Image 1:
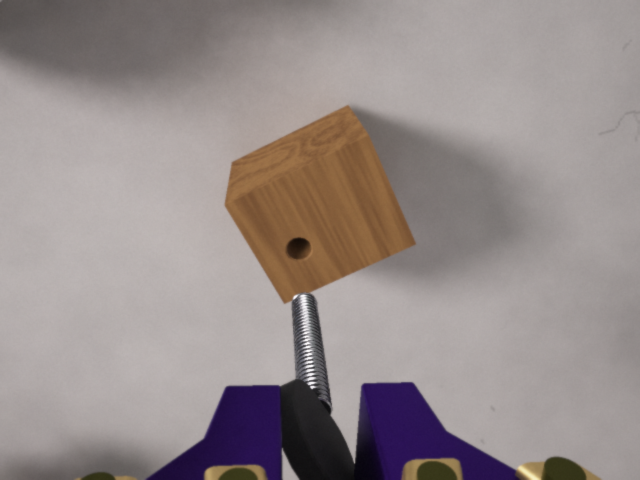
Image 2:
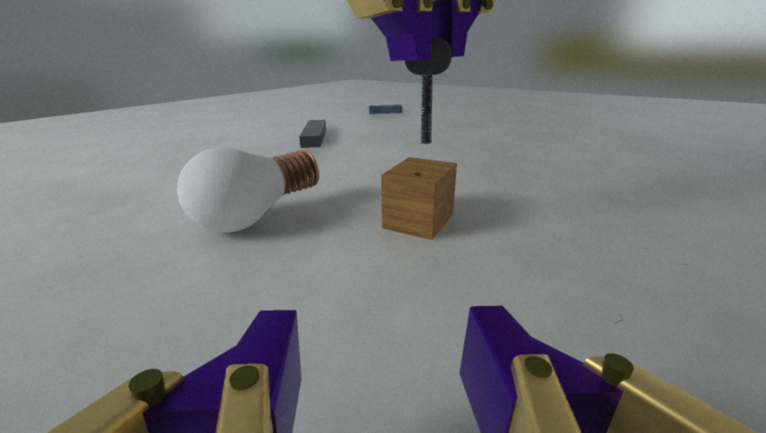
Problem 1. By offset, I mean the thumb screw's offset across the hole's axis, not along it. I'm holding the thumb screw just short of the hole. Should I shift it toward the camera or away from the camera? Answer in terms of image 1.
I should shift it toward the camera.

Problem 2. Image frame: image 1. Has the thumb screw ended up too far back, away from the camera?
Yes
